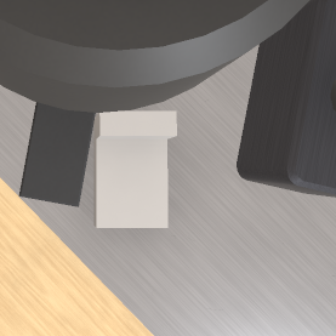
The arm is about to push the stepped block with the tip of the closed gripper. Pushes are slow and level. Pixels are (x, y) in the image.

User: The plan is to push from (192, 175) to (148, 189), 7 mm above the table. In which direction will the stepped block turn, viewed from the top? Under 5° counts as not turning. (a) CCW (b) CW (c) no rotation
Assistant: b
